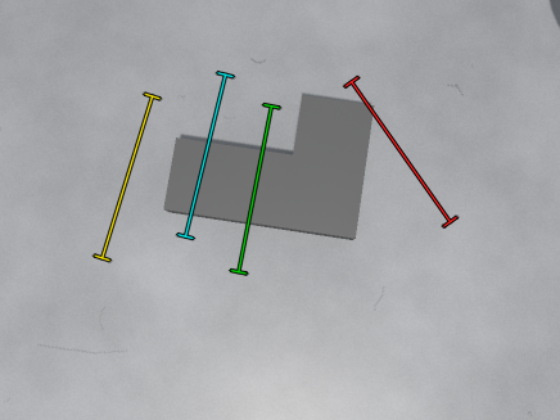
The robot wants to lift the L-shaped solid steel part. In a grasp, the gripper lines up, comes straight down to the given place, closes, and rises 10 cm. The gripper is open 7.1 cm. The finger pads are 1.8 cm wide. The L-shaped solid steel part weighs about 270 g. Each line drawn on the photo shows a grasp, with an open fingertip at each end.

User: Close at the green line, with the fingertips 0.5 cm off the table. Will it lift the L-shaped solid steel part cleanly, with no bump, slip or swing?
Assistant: Yes.
